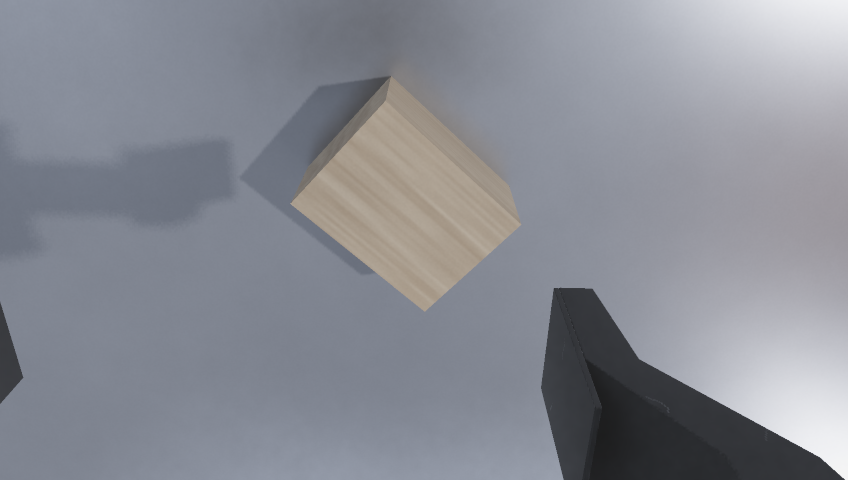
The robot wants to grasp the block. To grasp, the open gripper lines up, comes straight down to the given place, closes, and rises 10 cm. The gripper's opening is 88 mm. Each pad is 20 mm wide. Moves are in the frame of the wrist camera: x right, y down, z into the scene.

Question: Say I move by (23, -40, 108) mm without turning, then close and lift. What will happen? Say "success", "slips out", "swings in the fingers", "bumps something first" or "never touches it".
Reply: success
